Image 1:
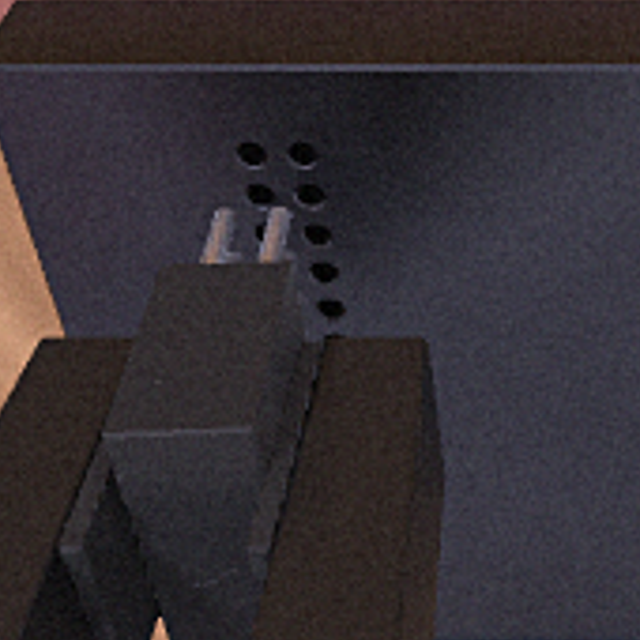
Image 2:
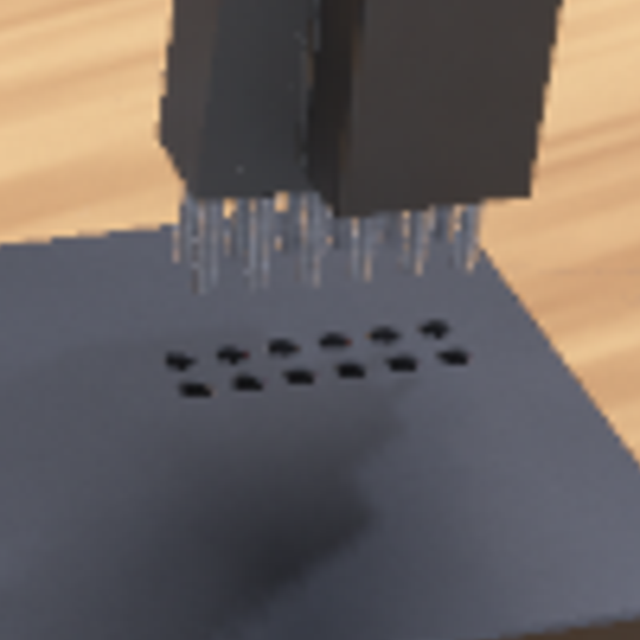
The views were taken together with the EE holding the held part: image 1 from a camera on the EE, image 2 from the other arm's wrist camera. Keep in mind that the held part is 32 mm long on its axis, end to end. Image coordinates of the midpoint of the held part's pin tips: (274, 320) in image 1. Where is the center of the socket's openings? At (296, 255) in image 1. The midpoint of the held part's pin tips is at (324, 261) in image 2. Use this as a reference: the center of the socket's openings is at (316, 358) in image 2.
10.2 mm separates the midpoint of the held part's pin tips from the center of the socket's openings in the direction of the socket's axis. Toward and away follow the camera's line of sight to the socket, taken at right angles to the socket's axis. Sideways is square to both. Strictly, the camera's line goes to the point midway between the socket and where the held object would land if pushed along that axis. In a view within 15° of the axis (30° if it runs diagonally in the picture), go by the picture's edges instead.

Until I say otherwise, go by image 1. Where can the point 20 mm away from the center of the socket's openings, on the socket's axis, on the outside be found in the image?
(256, 388)
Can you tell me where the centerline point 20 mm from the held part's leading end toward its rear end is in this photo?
(240, 464)
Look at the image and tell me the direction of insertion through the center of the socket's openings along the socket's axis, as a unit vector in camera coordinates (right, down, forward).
[0.00, -0.63, 0.78]
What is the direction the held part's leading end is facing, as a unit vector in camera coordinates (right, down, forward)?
[-0.06, -0.60, 0.79]
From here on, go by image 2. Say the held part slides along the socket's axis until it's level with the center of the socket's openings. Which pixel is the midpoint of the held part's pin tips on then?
(314, 356)
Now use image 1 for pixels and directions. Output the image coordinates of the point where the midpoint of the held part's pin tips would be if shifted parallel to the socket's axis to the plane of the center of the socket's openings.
(293, 256)
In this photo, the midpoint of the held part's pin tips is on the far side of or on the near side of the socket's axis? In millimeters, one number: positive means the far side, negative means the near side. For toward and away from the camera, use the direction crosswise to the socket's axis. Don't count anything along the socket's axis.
0.2
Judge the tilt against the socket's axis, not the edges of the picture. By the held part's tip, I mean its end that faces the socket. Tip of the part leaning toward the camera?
No
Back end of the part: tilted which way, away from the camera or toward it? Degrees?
Toward the camera, 3°
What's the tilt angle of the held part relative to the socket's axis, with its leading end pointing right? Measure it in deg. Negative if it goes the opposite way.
-2
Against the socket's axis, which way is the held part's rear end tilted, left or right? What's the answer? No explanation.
Right
